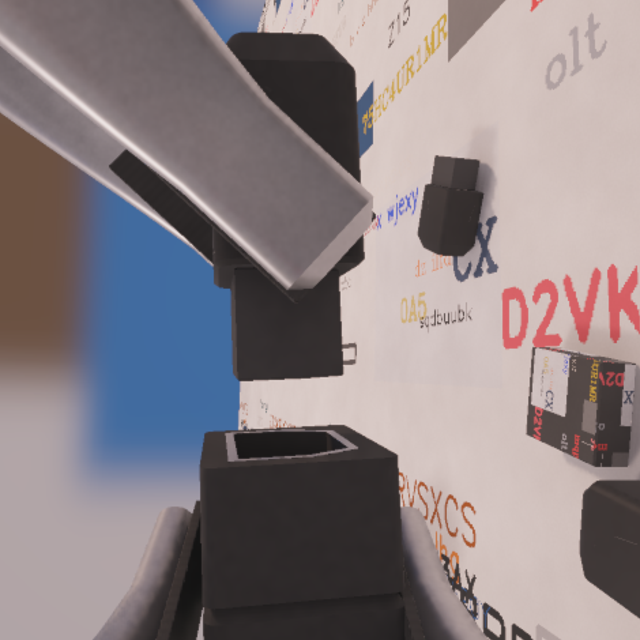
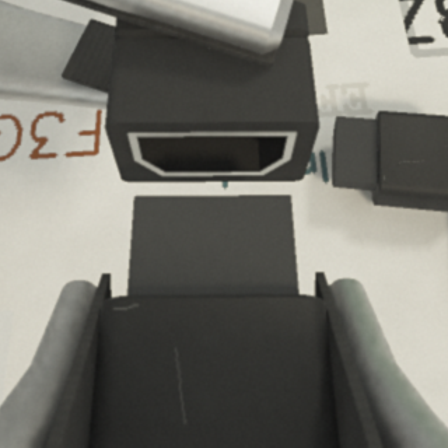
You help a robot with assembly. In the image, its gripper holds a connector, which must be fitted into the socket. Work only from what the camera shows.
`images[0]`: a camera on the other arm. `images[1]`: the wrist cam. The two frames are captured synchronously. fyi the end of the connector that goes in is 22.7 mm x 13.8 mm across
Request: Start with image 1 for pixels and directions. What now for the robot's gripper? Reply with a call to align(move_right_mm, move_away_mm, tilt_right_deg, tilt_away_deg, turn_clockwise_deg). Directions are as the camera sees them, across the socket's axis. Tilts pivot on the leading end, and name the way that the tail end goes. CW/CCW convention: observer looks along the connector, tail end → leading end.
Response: align(0.0, 0.0, 0, 0, 0)
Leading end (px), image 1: (284,375)
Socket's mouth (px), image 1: (286,442)
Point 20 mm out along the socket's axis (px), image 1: (281,299)
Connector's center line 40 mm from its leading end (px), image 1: (274,102)
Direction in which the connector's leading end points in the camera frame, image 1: [0.04, 0.99, -0.10]
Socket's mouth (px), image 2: (212,155)
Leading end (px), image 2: (212,210)
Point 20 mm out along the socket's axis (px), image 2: (213,285)
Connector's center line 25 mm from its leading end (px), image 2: (213,400)
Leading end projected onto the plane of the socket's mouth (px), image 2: (212,155)
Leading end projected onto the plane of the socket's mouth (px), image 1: (286,442)
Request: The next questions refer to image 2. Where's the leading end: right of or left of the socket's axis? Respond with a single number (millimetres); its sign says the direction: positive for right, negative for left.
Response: 0.0
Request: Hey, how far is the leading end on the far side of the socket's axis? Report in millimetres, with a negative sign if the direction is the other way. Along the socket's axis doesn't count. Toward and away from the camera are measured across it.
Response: 0.0
